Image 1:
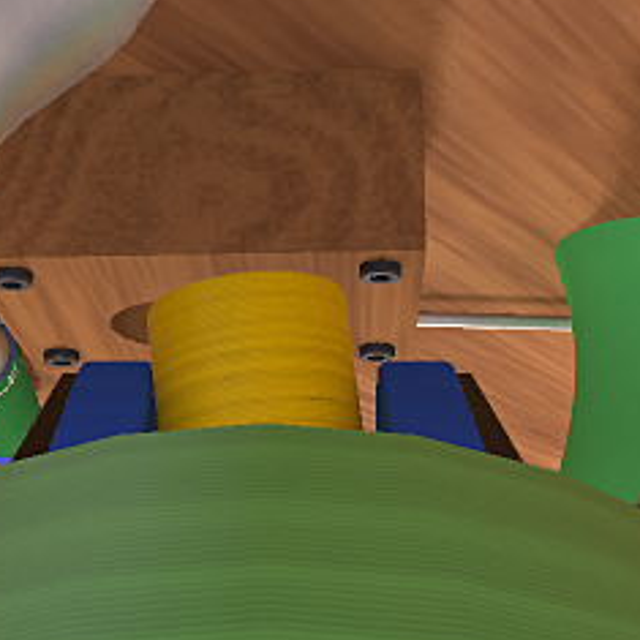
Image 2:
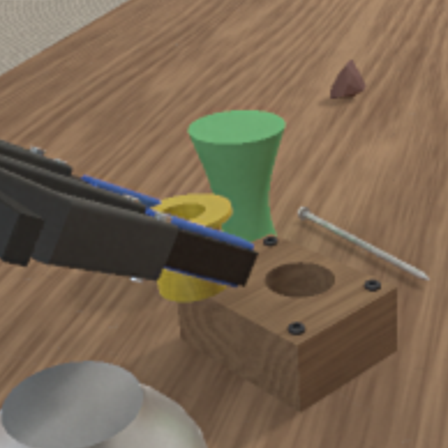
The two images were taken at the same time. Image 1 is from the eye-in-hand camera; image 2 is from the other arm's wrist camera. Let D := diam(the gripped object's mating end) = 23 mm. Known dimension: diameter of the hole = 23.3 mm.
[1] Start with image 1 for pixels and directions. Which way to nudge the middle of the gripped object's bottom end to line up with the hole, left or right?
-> left

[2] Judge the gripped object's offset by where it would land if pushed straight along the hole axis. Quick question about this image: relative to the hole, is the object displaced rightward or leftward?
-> It's displaced rightward.

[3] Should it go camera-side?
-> No.

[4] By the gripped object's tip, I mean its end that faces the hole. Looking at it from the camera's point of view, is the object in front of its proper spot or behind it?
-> front

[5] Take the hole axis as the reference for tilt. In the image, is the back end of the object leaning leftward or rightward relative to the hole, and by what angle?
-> Rightward, 6°

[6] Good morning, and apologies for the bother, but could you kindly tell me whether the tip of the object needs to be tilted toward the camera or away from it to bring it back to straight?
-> Toward

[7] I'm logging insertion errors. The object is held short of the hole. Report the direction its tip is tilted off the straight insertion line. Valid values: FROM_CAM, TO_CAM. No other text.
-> FROM_CAM

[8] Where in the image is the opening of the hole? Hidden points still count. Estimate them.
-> (193, 325)

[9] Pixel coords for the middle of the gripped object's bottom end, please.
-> (246, 308)

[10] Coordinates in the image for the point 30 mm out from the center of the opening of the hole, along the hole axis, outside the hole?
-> (190, 538)

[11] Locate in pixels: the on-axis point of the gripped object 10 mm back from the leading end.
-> (255, 391)

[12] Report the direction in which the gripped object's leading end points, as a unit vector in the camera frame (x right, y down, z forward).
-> [-0.11, -0.95, 0.31]

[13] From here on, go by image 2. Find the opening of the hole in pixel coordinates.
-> (299, 279)

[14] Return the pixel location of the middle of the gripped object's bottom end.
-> (194, 284)

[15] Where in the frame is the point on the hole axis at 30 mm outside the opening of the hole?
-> (296, 197)

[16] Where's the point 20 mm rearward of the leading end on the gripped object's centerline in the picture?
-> (183, 226)

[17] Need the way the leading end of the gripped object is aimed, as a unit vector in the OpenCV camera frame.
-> [0.19, 0.94, 0.29]

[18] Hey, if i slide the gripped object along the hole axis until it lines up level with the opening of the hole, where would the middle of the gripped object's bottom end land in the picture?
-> (197, 310)

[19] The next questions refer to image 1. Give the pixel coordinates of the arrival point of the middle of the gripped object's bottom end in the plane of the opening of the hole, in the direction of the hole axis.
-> (246, 230)

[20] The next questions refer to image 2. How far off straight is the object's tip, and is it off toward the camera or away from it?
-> 4°, toward the camera

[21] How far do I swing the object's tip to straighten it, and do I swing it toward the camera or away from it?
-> 4°, away from the camera
